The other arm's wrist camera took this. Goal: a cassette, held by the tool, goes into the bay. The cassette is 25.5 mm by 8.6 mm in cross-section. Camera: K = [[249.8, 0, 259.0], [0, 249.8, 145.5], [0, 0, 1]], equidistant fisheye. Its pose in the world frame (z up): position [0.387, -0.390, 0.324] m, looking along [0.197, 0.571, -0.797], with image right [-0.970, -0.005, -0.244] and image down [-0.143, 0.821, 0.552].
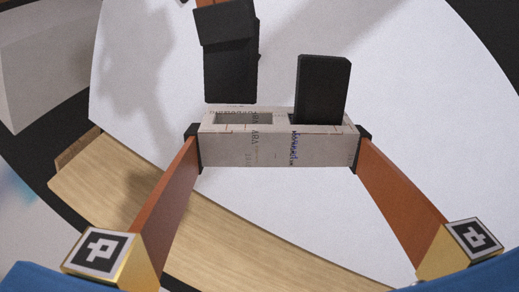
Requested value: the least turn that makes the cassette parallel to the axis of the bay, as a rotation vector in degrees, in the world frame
[-3, 0, 1]
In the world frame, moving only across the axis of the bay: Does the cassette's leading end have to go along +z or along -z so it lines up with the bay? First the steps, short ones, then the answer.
Move right ≈ 6.3 mm, along [-0.94, 0.01, -0.33]
Move farther from the camera ≈ 1.4 mm, along [0.33, 0.03, -0.94]
z: 6.3 × -0.33 + 1.4 × -0.94 = -3.4 mm
Answer: -z
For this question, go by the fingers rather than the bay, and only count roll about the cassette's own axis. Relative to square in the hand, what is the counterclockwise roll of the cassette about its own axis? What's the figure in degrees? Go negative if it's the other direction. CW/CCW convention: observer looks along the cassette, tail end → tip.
5
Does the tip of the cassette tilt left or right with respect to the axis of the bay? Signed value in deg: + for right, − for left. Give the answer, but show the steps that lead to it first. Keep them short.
Tip at [231, 101]
20 mm back along its center line: [231, 62]
If it were straight, that would be at [229, 63]
The difference has a component of 1.3 px right
At about 2.11 px/mm, that's 1.3 / 2.11 = 0.6 mm
Its tail end leans asin(0.6 / 20) = 2° that way, so its tip points left
Answer: -2
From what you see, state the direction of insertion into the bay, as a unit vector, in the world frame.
[0.00, 1.00, 0.03]
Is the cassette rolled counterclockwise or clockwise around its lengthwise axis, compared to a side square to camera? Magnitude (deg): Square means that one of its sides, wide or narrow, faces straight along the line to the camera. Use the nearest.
clockwise, 5 degrees
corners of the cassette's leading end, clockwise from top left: [209, 99], [253, 100], [253, 104], [207, 103]
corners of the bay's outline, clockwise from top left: [216, 111], [272, 112], [273, 123], [213, 123]
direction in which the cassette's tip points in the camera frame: [-0.04, 0.86, 0.50]
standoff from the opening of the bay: 9.7 mm
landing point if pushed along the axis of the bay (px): [231, 118]
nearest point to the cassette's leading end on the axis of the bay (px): [243, 100]
